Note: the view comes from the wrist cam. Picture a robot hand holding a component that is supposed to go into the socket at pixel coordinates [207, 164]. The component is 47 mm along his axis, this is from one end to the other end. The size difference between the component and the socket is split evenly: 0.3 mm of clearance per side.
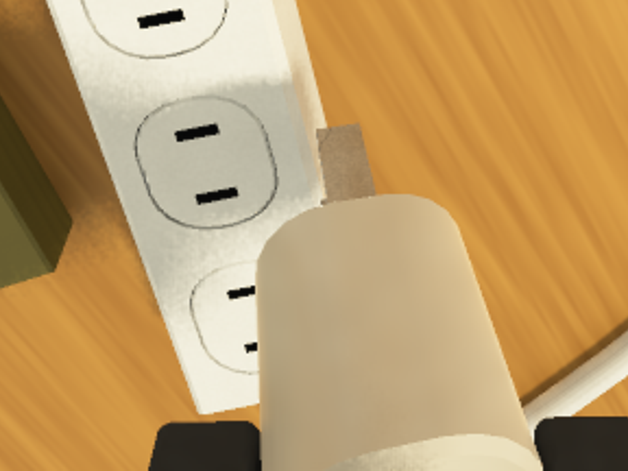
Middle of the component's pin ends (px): (339, 163)
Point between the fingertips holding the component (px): (398, 462)
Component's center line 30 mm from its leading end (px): (377, 365)
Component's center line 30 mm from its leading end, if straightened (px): (348, 367)
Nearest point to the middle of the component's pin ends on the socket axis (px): (199, 208)
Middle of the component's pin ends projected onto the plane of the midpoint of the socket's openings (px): (337, 123)

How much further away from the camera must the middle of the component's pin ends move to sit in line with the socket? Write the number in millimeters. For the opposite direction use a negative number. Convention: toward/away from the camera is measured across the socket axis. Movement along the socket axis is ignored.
8.9

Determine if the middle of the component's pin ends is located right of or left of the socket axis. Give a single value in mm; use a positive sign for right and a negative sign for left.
20.2

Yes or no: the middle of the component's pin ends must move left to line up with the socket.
Yes

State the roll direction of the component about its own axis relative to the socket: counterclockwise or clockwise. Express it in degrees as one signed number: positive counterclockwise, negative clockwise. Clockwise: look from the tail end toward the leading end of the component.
-9

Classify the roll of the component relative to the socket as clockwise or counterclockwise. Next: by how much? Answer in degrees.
Clockwise, 9°

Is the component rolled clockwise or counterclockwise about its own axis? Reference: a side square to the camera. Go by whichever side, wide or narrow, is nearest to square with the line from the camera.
Clockwise

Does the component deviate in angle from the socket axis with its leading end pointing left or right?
Left

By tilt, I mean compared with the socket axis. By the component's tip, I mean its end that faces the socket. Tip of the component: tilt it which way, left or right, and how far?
6° to the right
